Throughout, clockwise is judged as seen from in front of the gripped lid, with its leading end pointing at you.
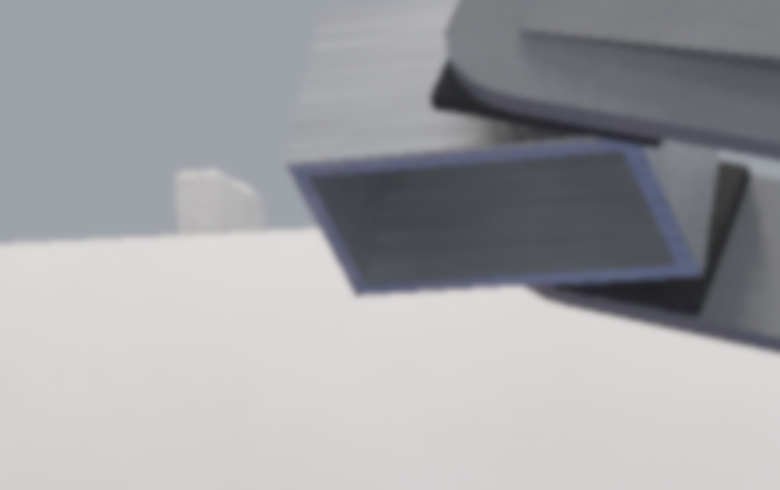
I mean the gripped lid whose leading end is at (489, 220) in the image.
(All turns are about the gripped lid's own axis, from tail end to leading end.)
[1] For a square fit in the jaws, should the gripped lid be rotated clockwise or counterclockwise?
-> clockwise
